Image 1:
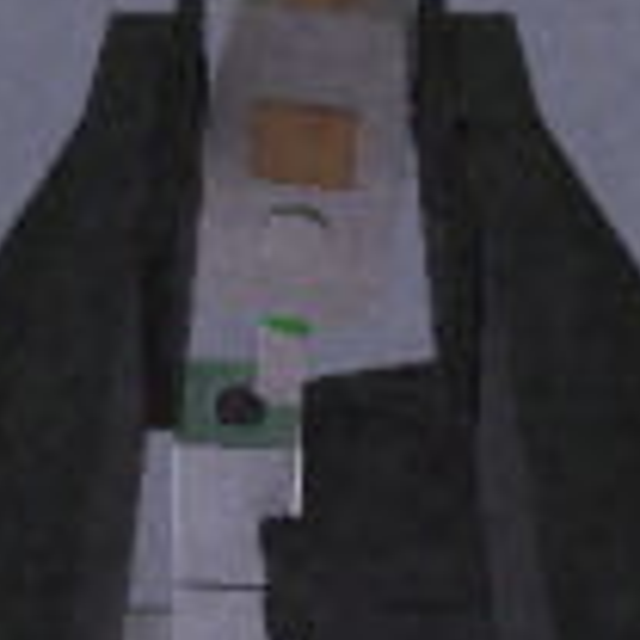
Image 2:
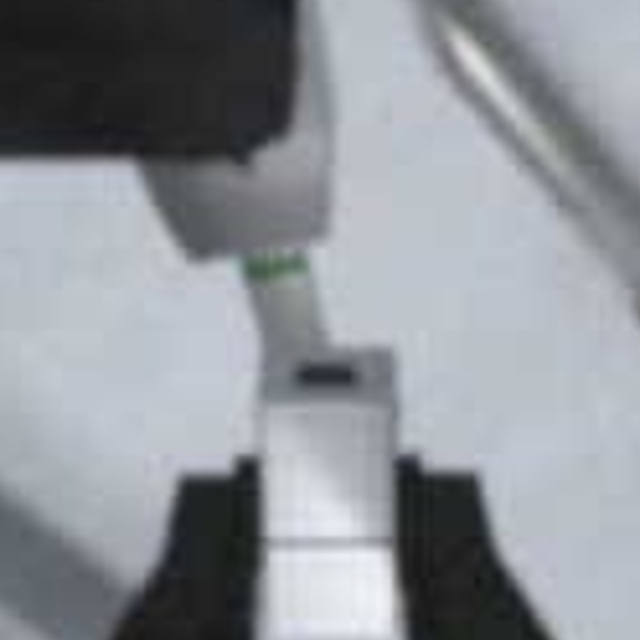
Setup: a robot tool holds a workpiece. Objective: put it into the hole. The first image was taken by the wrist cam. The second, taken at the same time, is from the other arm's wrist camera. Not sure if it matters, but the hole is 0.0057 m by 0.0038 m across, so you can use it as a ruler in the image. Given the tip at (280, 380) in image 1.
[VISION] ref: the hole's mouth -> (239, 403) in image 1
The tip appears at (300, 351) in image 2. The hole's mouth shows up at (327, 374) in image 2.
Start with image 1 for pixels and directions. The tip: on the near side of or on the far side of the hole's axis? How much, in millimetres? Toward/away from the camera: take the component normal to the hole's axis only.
2.3 mm to the near side
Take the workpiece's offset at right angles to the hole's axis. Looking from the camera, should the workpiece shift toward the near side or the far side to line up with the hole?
Far side
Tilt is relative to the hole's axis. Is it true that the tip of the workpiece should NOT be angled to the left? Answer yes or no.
yes
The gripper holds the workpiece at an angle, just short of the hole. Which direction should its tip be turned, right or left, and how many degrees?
Right, 3 degrees
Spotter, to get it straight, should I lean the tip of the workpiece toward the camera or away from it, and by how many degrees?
Toward the camera, 12°
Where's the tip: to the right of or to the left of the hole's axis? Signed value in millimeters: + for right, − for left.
3.1
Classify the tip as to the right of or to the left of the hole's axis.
right
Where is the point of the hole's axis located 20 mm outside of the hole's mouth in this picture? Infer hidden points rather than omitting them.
(241, 183)
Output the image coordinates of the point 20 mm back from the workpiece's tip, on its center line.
(301, 190)
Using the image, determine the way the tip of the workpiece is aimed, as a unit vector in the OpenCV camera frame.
[-0.06, 0.76, 0.64]
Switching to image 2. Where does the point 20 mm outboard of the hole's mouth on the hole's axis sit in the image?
(324, 145)
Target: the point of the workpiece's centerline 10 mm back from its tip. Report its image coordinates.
(271, 244)
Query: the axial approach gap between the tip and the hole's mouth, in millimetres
3.8
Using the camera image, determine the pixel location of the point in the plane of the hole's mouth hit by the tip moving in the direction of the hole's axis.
(301, 393)
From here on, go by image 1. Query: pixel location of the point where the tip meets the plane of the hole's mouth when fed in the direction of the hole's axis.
(279, 421)
